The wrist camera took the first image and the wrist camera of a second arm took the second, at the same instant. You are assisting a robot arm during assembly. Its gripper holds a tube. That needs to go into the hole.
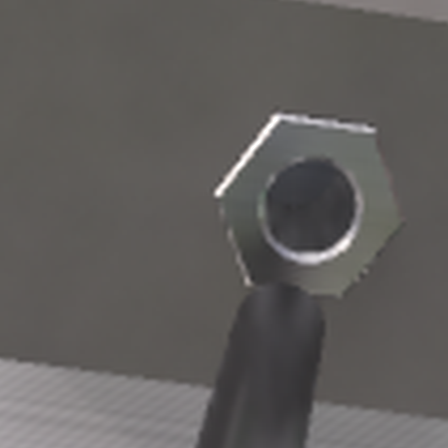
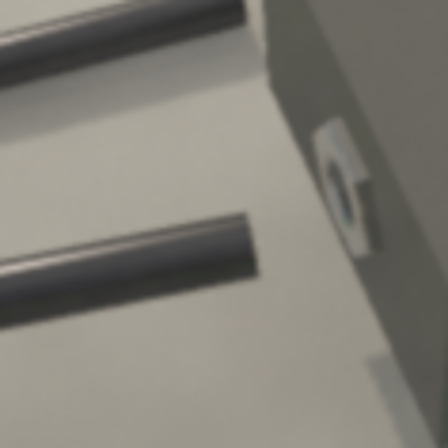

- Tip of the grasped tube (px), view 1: (279, 328)
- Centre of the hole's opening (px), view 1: (310, 209)
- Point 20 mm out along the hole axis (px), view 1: (327, 261)
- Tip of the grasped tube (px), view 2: (252, 244)
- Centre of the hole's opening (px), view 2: (339, 192)
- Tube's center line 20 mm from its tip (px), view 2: (103, 275)
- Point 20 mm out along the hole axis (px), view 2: (192, 239)
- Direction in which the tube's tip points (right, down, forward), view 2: [0.97, -0.19, 0.15]
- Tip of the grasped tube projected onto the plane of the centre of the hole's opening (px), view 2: (333, 218)
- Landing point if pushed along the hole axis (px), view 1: (272, 295)
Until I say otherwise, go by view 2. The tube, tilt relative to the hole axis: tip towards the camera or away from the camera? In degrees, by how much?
4 degrees towards
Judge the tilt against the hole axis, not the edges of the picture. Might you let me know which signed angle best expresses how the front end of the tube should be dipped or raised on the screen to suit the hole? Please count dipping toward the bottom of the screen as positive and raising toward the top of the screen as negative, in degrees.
-7°
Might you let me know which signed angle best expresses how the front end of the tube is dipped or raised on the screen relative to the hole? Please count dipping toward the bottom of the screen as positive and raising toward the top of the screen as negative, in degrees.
+7°
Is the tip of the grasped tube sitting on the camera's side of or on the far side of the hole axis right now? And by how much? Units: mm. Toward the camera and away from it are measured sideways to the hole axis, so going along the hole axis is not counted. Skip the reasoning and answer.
9.2 mm to the far side
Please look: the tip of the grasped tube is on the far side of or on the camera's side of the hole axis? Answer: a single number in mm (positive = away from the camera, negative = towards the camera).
9.2
